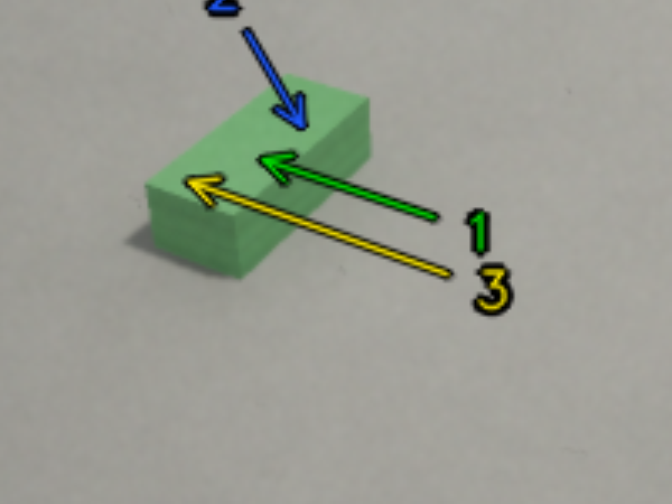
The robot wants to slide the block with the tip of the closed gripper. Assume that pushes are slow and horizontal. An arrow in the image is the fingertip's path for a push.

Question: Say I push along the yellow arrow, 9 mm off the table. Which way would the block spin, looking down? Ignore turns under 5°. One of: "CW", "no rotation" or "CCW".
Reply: CW
